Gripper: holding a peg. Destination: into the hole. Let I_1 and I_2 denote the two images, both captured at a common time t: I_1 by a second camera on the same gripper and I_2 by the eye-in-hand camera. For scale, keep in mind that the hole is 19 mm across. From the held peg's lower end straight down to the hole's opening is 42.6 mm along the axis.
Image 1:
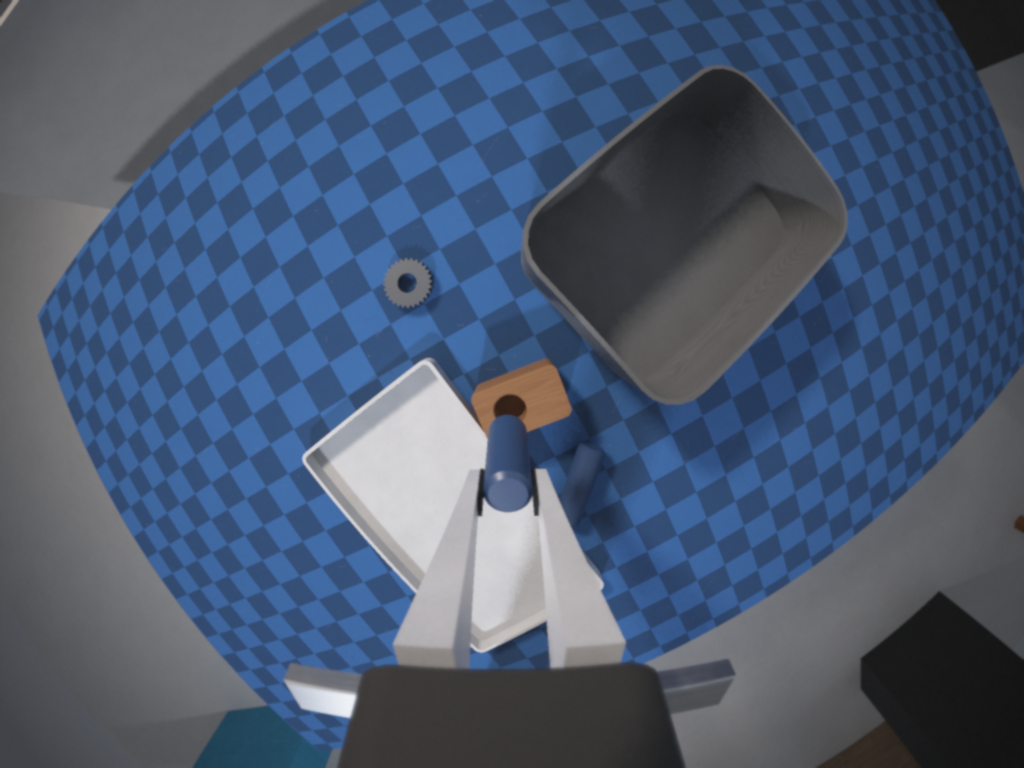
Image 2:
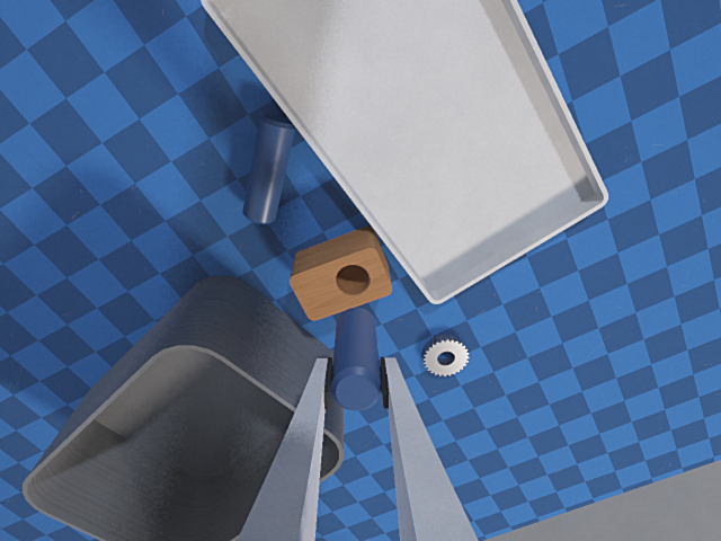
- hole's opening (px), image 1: (510, 410)
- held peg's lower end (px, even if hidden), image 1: (507, 431)
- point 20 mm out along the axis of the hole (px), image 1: (510, 419)
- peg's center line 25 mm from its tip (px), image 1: (507, 455)
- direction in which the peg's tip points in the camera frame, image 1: [-0.01, -0.32, 0.95]
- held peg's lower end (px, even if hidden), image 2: (355, 323)
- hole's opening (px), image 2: (352, 280)
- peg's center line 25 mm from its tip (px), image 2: (356, 349)
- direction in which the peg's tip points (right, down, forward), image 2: [-0.01, -0.32, 0.95]
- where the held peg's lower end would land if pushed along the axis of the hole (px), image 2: (354, 280)
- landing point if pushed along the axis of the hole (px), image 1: (508, 410)
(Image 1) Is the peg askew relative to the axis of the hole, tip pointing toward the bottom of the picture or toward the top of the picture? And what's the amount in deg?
up, 9°
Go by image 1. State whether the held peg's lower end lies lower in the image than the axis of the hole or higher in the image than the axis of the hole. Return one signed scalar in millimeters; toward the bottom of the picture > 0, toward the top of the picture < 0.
0
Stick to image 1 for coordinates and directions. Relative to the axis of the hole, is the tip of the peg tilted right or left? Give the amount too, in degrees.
left, 1°
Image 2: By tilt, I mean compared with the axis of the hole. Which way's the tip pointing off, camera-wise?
Away from the camera.
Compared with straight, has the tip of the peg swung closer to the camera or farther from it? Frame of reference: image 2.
farther
